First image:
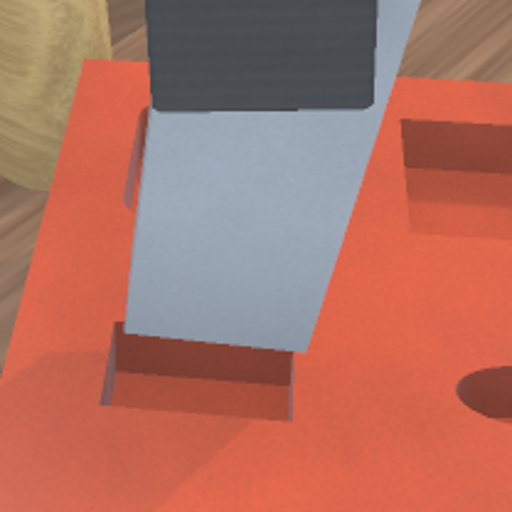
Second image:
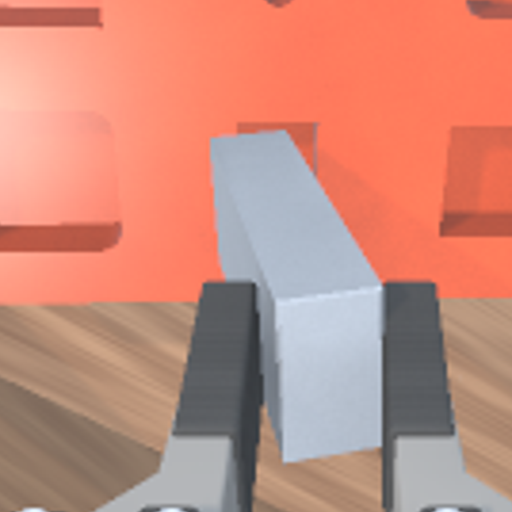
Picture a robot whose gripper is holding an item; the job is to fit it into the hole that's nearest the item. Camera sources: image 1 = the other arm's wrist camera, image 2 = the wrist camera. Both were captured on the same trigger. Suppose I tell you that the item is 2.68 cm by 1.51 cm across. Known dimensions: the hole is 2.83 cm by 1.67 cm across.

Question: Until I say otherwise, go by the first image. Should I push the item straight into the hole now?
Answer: Not yet. Tilt the item's back end 5.8° left and 9.2° farther from the camera, pivoting on its tip. Turn it 2.7° clockwise, as seen from its back end. Move the item 2.2 mm left and 5.3 mm closer to the camera. Then push it straight in.

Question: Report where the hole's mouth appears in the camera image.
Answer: x=199, y=369

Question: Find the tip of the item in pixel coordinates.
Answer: x=216, y=301

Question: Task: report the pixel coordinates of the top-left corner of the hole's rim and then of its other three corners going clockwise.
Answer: x=114, y=321, x=294, y=335, x=292, y=422, x=99, y=405

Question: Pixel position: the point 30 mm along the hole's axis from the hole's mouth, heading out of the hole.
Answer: x=203, y=221

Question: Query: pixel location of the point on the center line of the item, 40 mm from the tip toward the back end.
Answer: x=255, y=121

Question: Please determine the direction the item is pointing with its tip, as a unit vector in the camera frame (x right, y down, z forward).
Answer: [-0.08, 0.70, 0.71]

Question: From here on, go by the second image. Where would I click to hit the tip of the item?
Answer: x=251, y=196

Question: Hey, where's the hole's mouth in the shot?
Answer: x=276, y=183

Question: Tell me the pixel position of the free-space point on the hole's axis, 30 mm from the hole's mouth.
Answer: x=281, y=257

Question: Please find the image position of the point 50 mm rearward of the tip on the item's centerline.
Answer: x=302, y=311

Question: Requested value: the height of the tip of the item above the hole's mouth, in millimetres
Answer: 9.2 mm

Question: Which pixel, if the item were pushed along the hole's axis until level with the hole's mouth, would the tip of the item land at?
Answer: x=251, y=175

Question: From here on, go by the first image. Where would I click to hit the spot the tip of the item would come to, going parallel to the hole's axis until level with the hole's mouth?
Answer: x=214, y=343

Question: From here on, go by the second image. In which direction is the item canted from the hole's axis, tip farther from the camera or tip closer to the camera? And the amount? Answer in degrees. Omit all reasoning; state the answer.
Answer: Farther, 6.0°
